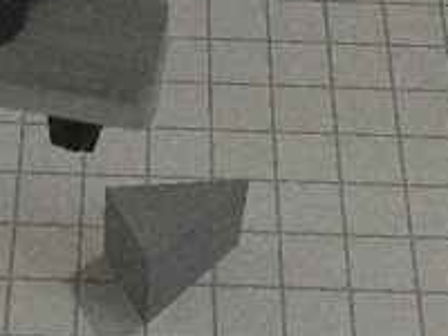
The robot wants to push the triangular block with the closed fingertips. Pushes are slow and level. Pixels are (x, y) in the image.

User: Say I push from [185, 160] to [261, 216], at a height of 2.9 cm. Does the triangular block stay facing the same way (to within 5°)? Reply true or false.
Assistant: false
